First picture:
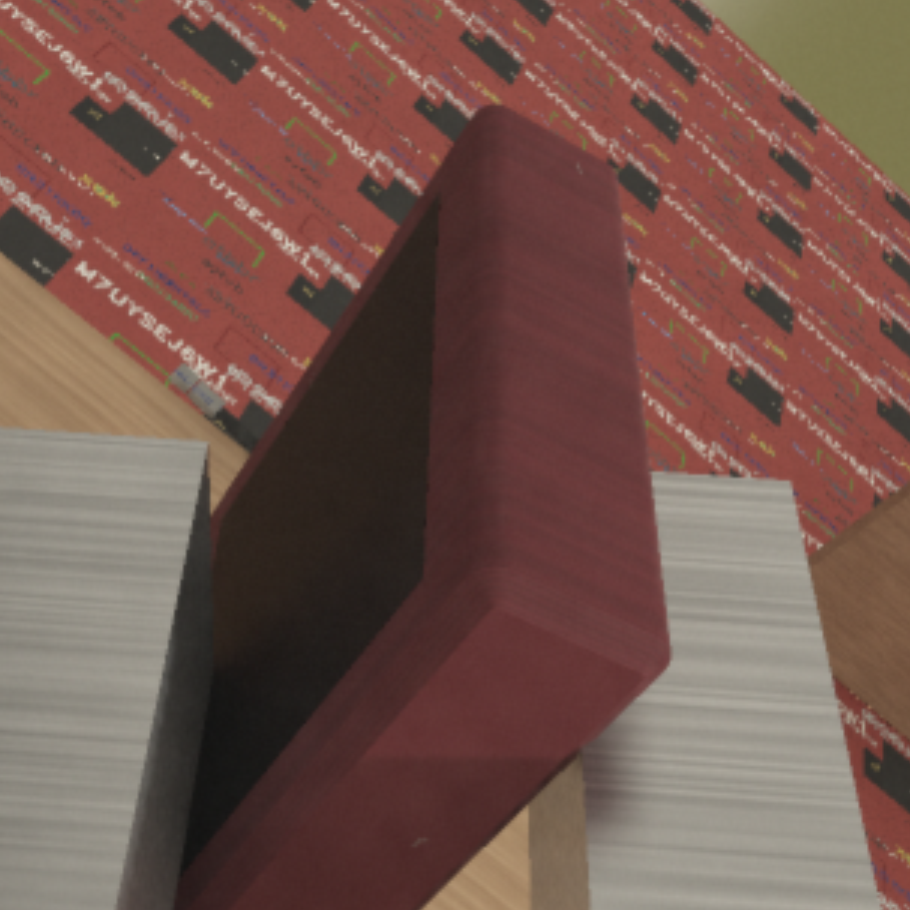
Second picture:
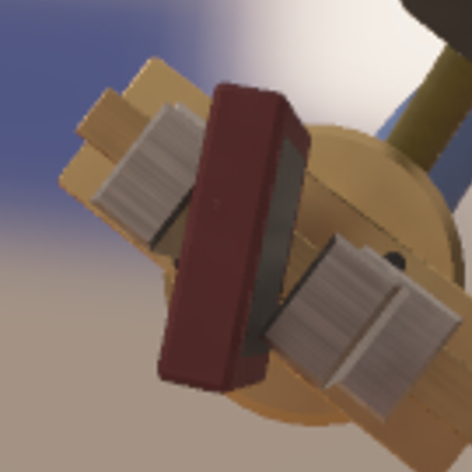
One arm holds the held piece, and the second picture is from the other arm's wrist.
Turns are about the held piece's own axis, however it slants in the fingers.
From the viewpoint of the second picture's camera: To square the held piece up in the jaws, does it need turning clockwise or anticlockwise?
Clockwise

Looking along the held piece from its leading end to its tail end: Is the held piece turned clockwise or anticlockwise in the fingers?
Anticlockwise

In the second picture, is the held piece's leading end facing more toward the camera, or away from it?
Toward

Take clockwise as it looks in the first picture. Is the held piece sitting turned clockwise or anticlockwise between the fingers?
Clockwise
